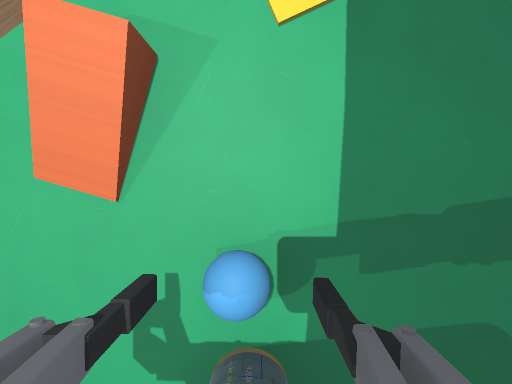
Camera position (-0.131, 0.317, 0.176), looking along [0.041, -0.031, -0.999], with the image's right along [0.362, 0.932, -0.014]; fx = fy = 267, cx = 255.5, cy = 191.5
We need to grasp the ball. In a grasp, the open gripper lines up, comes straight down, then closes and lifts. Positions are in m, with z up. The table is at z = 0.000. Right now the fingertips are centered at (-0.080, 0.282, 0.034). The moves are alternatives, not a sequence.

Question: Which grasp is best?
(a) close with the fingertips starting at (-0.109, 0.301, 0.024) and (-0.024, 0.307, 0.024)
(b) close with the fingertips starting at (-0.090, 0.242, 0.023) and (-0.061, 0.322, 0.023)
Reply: (b)

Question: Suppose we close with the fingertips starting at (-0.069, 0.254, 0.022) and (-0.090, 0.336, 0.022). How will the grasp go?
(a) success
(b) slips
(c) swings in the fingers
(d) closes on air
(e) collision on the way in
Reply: a

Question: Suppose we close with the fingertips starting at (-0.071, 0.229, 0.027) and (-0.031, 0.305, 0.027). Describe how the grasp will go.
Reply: The fingers miss it, and close on air.

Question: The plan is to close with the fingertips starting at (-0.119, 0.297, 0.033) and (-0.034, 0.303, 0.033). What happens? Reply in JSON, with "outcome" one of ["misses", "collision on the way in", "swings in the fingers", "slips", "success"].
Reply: {"outcome": "slips"}

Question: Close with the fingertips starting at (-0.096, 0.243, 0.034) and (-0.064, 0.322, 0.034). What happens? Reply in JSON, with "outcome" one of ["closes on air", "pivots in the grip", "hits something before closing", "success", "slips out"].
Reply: {"outcome": "slips out"}

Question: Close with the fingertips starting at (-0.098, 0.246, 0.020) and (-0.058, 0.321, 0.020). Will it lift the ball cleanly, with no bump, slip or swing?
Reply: Yes

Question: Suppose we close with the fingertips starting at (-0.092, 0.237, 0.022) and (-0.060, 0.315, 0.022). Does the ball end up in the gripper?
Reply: Yes
